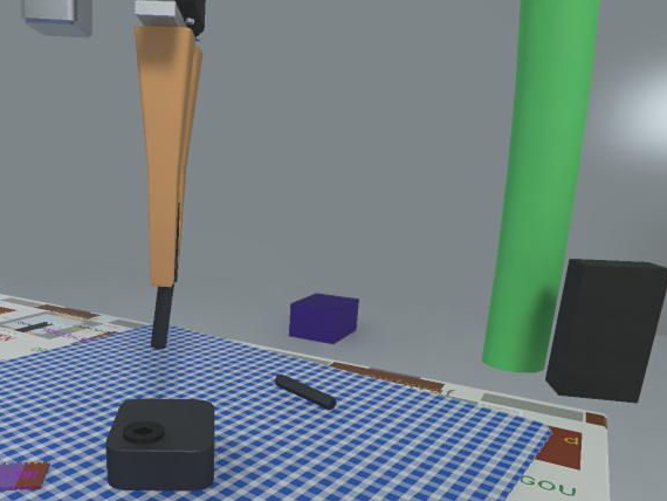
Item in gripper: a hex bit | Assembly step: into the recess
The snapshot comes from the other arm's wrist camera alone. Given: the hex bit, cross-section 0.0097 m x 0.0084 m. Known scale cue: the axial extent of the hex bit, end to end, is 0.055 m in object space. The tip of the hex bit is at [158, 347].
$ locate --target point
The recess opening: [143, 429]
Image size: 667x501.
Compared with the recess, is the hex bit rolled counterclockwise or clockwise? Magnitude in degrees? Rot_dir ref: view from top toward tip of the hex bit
Can't tell exactly from this view: probably between 21° clockwise and 11° counterclockwise. I'd look again from closer, or from another side.
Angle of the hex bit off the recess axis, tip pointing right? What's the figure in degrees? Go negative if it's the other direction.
-8
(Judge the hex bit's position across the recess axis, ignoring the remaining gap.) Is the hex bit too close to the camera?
No.
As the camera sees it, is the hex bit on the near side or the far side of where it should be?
the far side
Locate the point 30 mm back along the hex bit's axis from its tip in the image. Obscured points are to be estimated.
[164, 296]
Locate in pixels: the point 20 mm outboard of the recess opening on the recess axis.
[142, 393]
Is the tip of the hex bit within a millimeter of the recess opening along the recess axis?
no
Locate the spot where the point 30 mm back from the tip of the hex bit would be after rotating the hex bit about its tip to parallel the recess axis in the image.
[157, 295]
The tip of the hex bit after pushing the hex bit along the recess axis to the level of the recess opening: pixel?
[158, 398]
